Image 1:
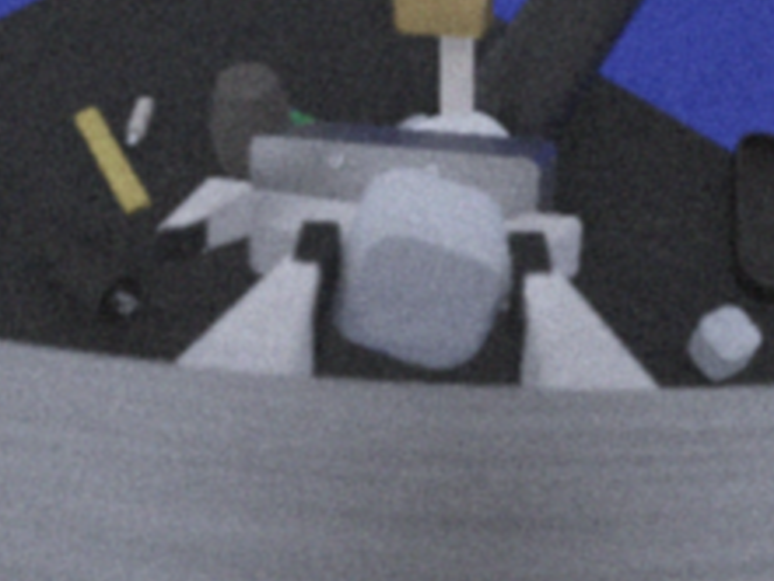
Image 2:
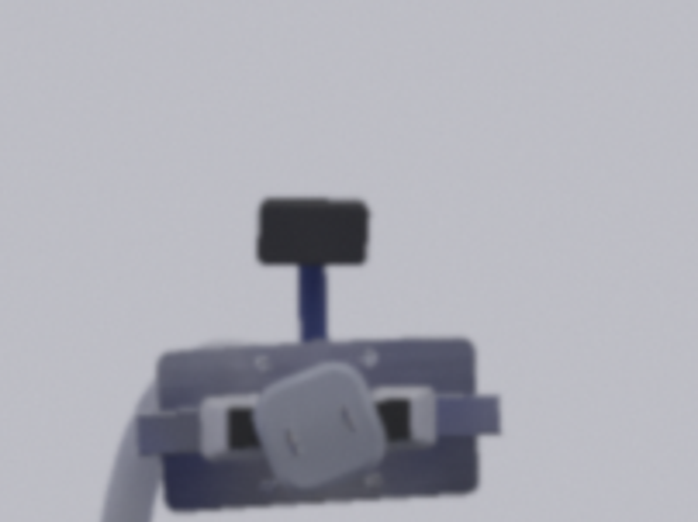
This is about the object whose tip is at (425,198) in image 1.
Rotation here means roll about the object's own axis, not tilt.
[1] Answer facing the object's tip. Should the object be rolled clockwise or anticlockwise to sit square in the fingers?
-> Clockwise
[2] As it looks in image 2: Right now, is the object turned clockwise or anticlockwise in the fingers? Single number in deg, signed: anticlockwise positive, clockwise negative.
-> +18.7
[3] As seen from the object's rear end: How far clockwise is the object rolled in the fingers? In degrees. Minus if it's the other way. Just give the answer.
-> +18.7
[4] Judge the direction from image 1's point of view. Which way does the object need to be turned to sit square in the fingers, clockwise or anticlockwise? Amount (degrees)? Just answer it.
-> 18.7° anticlockwise
